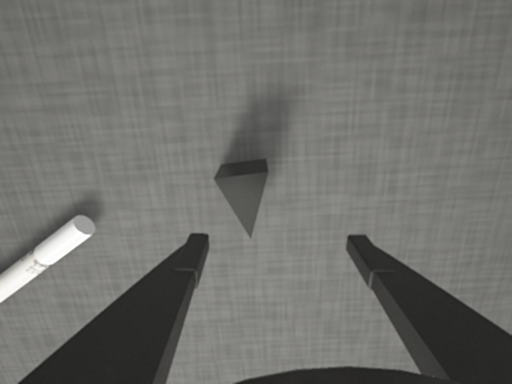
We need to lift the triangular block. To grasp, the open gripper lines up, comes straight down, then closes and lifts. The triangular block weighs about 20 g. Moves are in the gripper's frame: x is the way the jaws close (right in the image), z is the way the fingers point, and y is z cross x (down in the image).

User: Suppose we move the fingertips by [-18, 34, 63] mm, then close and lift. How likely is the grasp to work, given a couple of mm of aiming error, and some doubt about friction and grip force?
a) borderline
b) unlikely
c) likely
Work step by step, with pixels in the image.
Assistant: Open fingertips: [199, 239] and [285, 240]
Their height above the table: 19 mm
Way in: clear.
Between the pads: nothing. They close 7 mm to the side of it.
Answer: b

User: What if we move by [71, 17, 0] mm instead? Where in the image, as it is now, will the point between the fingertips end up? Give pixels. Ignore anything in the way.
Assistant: [438, 277]

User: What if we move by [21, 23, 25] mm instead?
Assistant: [312, 257]
